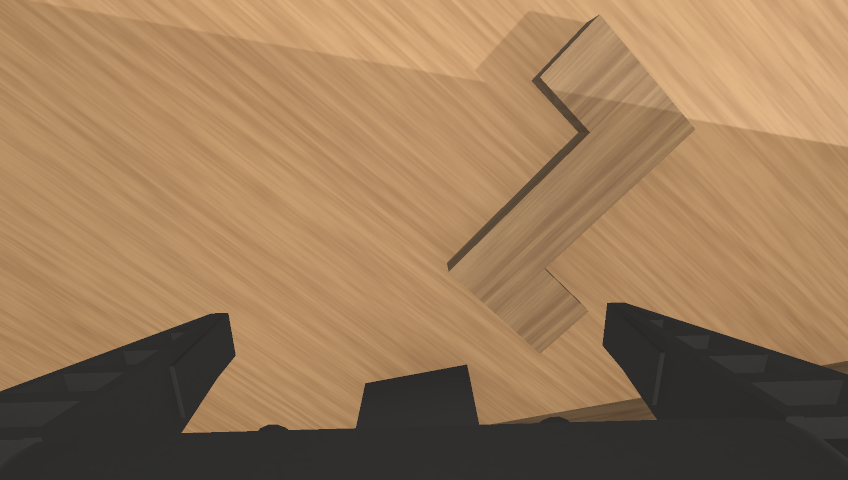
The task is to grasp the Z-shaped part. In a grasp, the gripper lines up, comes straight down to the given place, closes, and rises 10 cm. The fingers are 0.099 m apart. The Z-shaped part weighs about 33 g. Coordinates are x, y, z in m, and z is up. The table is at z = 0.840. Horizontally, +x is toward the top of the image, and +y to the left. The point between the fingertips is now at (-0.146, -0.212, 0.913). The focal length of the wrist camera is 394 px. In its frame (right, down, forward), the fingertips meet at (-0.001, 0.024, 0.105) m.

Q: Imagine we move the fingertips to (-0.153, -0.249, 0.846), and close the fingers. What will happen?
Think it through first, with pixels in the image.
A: Open fingertips: (392, 270) and (618, 264)
Their height above the table: 0.006 m
Way in: clear.
The fingers overlap it by 0.006 m from their tips.
Width at the pads: 0.048 m
Once gripped, the pads press on it about 20° from head-on.
Weight: about 33 g
Center of mass: (561, 201), 0.037 m horizontally from the middle of where it's gripped
The pads can hold that.
Answer: It's held firmly, and lifts cleanly.

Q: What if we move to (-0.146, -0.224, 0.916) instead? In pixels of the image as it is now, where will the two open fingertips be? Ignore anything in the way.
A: (277, 338) and (656, 328)

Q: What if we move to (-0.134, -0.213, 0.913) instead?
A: (232, 291) and (616, 280)

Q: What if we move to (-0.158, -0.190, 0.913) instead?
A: (158, 373) and (519, 363)
